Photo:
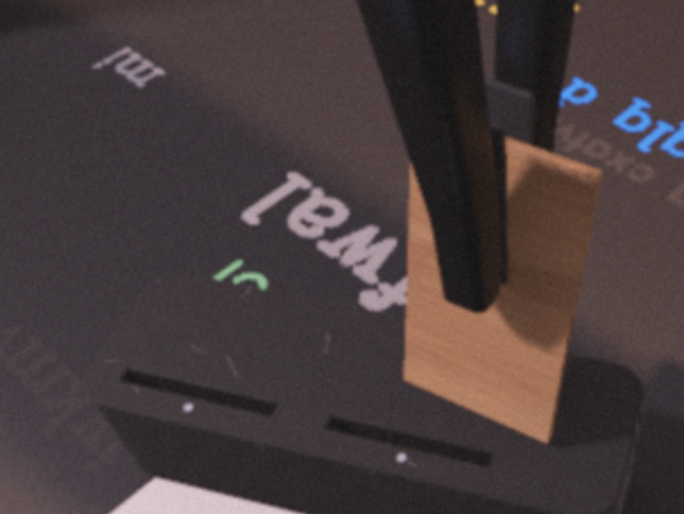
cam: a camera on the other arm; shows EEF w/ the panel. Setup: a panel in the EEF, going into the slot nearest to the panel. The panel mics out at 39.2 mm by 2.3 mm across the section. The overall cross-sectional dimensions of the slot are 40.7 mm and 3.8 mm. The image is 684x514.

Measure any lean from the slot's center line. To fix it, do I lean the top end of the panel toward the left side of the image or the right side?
Left side
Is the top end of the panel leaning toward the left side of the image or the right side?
Right side
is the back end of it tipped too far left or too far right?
right
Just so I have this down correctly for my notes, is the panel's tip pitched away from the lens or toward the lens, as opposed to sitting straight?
Toward
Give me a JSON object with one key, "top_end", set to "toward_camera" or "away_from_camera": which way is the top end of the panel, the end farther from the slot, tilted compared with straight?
{"top_end": "away_from_camera"}
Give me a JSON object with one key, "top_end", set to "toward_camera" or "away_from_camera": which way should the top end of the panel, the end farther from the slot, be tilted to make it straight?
{"top_end": "toward_camera"}
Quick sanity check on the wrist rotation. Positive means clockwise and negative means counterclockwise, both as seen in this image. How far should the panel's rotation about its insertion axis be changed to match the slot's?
-12°
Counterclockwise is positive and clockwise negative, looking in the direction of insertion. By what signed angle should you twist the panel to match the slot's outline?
+12°
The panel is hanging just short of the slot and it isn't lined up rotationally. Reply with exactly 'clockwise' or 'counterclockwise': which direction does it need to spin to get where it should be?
counterclockwise
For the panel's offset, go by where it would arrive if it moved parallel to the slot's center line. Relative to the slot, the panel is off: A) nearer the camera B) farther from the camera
B
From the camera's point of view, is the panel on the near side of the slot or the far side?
The far side.
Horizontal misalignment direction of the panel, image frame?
right
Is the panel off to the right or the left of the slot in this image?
The right
